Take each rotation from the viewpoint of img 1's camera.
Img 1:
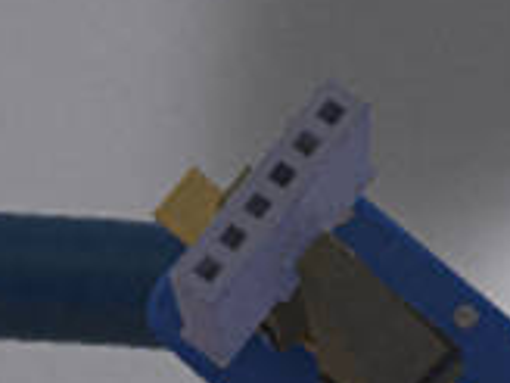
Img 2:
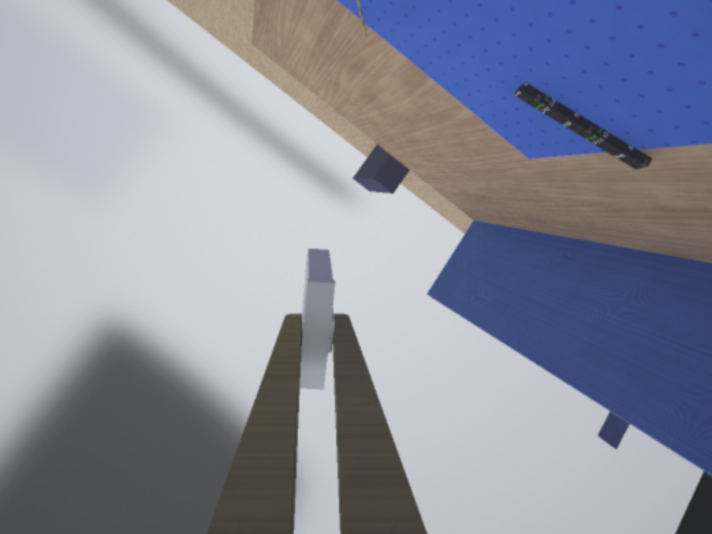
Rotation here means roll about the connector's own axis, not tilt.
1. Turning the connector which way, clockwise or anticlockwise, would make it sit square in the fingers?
Clockwise
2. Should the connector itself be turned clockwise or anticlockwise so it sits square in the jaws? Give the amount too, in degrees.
Clockwise, 5°
